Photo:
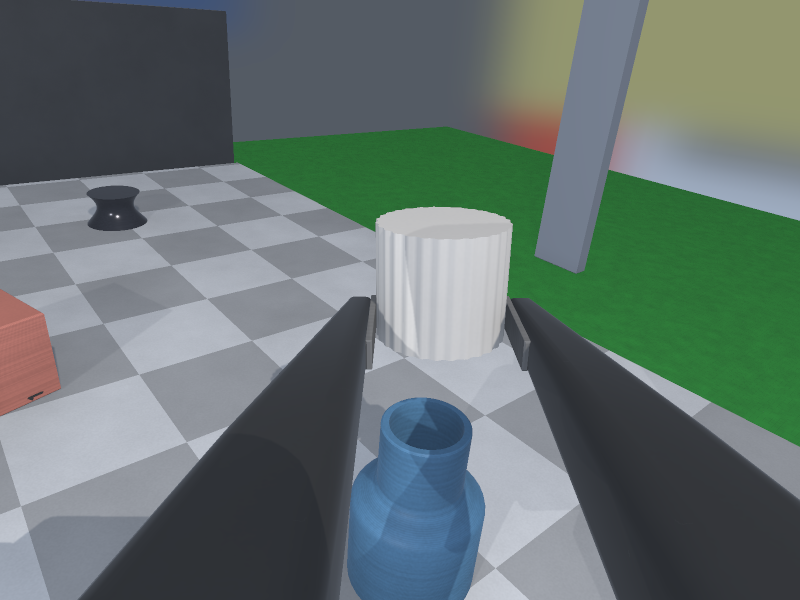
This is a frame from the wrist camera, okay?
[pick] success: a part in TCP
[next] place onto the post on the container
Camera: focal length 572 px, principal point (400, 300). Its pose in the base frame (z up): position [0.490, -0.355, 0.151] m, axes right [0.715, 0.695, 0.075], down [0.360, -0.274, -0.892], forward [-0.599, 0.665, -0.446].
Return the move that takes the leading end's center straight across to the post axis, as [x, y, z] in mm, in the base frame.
[-0.9, 0.6, 0.0]

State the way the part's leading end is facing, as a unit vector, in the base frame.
[0.11, -0.02, -0.99]

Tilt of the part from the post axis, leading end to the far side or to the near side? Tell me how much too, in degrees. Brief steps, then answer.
If it were straight, the part would be seen about 61° from end-on
It's seen about 65° from end-on
Its upper end leans 65 - 61 = 4° to the far side, so its leading end points to the near side
So: 4° to the near side

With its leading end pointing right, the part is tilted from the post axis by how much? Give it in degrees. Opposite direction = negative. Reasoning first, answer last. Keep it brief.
Leading end at (439, 331)
20 mm back along its center line: (442, 252)
If it were straight, that would be at (449, 254)
The difference has a component of 6.9 px left
At about 4.41 px/mm, that's 6.9 / 4.41 = 1.6 mm
Its upper end leans asin(1.6 / 20) = 5° that way, so its leading end points right
So: 5

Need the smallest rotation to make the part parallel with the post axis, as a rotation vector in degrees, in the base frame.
[1, 6, 0]

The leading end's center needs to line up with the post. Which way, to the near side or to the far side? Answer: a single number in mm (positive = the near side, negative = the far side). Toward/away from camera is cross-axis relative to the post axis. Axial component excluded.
-1.0
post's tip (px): (426, 424)
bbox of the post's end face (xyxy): [383, 397, 471, 454]
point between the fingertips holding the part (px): (439, 307)
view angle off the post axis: 52°
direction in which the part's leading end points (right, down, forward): [-0.01, 0.93, 0.37]
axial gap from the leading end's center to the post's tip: 29.0 mm
